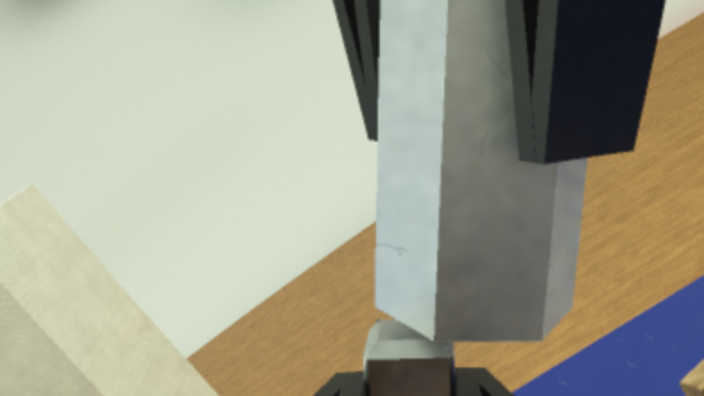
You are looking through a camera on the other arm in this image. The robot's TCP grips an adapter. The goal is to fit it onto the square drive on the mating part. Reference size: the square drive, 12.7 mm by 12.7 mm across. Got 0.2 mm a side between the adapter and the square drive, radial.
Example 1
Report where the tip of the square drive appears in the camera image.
(409, 328)

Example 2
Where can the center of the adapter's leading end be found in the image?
(475, 308)

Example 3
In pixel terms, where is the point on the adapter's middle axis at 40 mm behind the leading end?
(490, 34)

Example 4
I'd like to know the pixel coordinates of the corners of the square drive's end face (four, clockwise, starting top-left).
(375, 317), (446, 315), (446, 341), (370, 343)

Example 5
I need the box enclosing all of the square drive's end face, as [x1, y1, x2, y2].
[370, 315, 446, 343]

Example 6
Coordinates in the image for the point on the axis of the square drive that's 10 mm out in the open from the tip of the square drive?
(406, 261)

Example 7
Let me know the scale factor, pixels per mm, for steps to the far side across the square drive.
2.4

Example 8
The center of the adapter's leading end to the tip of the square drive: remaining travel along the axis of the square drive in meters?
0.001 m

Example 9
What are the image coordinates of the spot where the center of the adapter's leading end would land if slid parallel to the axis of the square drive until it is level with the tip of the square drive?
(475, 316)

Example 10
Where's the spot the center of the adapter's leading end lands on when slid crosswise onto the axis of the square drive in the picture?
(409, 321)

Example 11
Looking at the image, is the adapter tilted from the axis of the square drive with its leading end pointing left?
yes

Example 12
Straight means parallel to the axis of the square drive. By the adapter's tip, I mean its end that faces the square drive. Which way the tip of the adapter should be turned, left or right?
It should be turned to the right.

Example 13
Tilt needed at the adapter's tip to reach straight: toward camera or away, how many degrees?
Toward, 2.2°

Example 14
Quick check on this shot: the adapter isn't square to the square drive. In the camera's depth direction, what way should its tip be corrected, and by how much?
Toward the camera, 2.2°

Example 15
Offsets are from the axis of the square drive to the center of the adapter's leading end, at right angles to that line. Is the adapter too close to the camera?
No.

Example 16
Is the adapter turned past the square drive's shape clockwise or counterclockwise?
clockwise

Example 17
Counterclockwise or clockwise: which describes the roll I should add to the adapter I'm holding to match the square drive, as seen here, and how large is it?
Counterclockwise, 23.8°.
